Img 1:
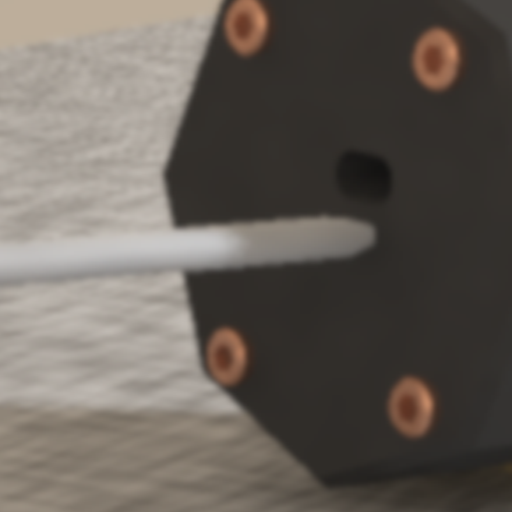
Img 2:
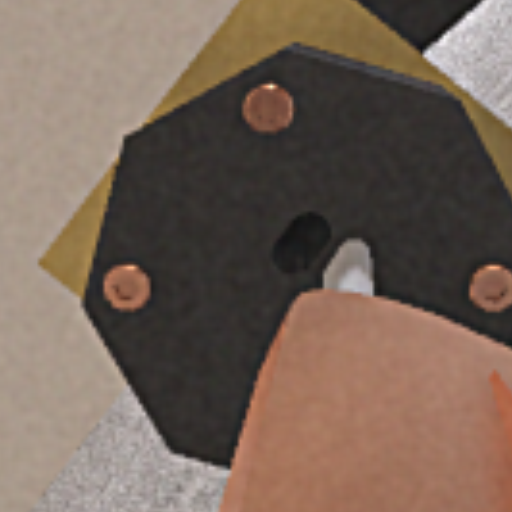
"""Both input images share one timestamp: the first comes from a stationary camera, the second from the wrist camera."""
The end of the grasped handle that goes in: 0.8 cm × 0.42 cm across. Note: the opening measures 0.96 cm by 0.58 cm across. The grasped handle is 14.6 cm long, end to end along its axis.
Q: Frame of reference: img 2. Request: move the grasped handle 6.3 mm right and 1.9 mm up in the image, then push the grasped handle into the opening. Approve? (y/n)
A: No. That move goes the wrong way. Roll the grasped handle 6 deg clockwise, as seen from its tail end. Shift the grasped handle 6.3 mm left and 1.9 mm up in the image. Then push it straight in.
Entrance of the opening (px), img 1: (363, 177)
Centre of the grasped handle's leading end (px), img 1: (360, 234)
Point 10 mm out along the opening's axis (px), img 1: (299, 182)
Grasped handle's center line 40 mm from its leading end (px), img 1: (90, 257)
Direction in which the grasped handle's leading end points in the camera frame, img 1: [0.75, -0.14, 0.65]
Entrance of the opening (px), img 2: (301, 243)
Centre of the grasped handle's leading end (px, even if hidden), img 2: (346, 260)
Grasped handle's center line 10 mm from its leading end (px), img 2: (346, 277)
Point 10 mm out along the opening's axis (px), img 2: (297, 259)
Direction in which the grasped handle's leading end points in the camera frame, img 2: [0.00, -0.13, 0.99]
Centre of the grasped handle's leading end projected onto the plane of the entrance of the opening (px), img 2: (346, 257)
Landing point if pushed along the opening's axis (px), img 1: (375, 233)
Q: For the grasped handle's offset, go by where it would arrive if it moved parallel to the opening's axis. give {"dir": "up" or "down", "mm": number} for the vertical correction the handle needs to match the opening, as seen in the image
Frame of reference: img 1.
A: {"dir": "up", "mm": 6.4}
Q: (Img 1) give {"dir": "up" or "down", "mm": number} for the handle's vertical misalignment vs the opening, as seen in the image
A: {"dir": "down", "mm": 6.4}
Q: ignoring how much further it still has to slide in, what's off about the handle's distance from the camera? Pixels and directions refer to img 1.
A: it's too close
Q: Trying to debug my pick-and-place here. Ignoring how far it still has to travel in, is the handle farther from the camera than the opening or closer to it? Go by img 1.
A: Closer
